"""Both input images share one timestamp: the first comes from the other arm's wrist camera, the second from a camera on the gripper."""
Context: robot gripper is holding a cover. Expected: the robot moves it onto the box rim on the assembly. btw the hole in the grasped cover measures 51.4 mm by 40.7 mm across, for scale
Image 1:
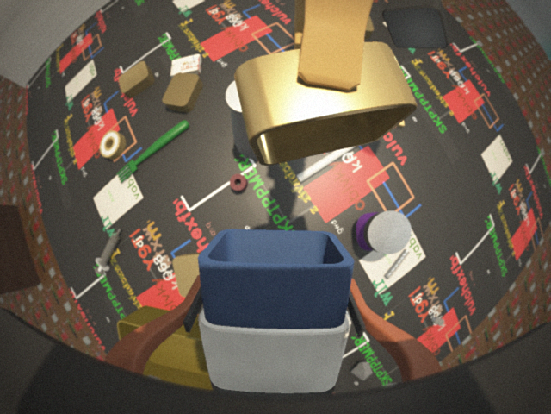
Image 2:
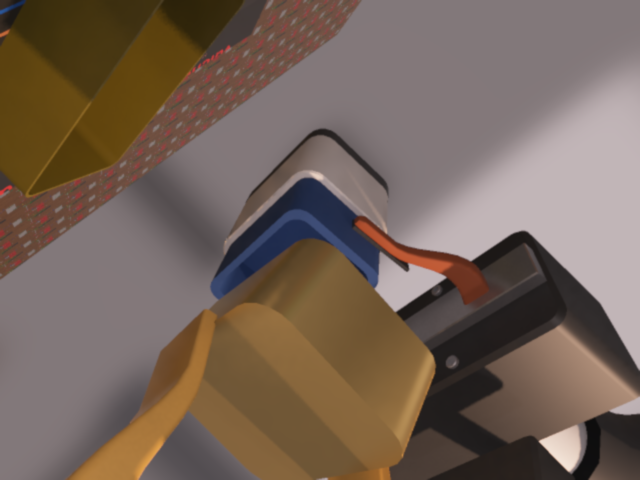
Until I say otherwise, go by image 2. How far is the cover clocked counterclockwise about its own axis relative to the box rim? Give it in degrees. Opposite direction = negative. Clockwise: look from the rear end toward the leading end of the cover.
0

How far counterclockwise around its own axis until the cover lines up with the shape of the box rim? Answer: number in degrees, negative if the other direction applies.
0

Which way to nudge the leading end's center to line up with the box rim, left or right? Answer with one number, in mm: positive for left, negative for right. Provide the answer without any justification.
9.6

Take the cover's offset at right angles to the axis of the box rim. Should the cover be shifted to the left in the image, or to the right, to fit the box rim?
It should be shifted to the left.

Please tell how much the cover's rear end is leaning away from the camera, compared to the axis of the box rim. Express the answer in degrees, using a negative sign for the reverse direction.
7

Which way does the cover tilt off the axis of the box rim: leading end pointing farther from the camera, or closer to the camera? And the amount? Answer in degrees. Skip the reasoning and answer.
closer, 7°

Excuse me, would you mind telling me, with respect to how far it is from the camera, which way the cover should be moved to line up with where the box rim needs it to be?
Farther from the camera

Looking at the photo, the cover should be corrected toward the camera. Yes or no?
No

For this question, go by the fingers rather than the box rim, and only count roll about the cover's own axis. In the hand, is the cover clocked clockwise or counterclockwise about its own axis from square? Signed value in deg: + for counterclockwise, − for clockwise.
3
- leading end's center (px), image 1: (331, 137)
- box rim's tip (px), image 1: (276, 244)
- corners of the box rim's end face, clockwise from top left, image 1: (222, 228), (331, 231), (358, 266), (192, 262)
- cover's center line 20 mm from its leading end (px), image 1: (315, 90)
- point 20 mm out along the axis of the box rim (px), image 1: (277, 191)
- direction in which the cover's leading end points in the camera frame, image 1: [0.24, 0.97, -0.04]
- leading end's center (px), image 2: (311, 338)
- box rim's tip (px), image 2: (291, 284)
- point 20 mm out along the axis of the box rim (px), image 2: (280, 323)
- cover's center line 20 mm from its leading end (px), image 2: (272, 396)
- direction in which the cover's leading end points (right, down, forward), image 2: [0.45, -0.52, 0.73]
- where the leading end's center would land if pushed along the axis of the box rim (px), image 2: (328, 253)
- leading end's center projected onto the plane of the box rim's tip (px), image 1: (326, 245)

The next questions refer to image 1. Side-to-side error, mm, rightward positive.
18.9 mm

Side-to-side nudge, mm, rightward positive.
-18.9 mm
